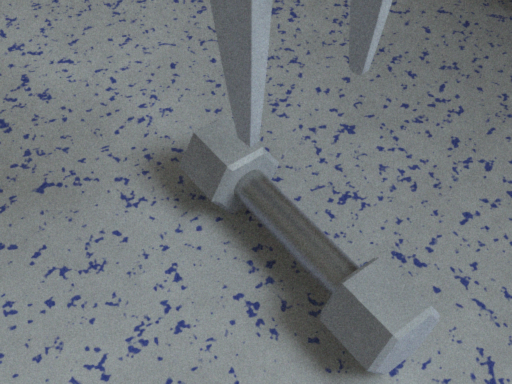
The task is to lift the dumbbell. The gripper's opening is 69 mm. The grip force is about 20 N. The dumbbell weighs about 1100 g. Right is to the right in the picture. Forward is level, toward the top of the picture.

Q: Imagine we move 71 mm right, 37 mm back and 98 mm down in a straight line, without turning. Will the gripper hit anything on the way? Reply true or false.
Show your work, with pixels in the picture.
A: Path of the gripper's tip: (306, 104) to (425, 277)
Height above the table: 131 mm to 33 mm
After 109 mm, a finger hits the dumbbell at (364, 288).
Answer: true
